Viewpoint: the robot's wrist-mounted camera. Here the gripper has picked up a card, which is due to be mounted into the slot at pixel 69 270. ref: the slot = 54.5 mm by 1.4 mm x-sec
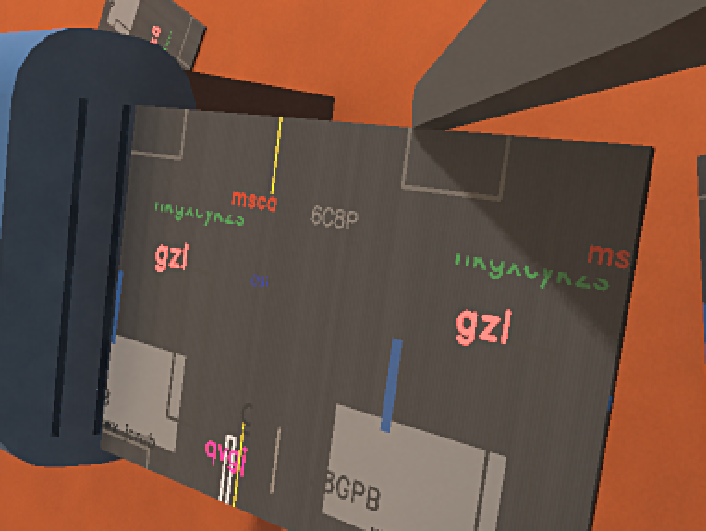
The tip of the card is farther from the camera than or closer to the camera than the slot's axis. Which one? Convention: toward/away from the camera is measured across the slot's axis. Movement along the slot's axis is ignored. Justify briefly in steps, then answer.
Tip at (119, 280), slot at (69, 270)
Gap along the axis ≈ 9.4 mm
Pushed straight in, it lands at (89, 273)
Its miss has a component of 20.6 px farther from the camera
Scale that way ≈ 5.48 px/mm
Offset = 20.6 / 5.48 = 3.8 mm
Answer: farther
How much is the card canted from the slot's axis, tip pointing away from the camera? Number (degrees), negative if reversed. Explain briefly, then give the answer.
If it were straight, the card would be seen about 32° from end-on
It's seen about 38° from end-on
Its rear end leans 38 - 32 = 6° farther from the camera, so its tip points closer to the camera
Answer: -6
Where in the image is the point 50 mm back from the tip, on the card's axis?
(356, 341)
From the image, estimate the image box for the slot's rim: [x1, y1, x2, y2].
[51, 103, 87, 431]
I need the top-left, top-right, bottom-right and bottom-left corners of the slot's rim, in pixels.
(79, 103), (87, 104), (59, 431), (51, 431)
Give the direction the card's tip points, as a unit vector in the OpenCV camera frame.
[-0.69, -0.18, 0.70]
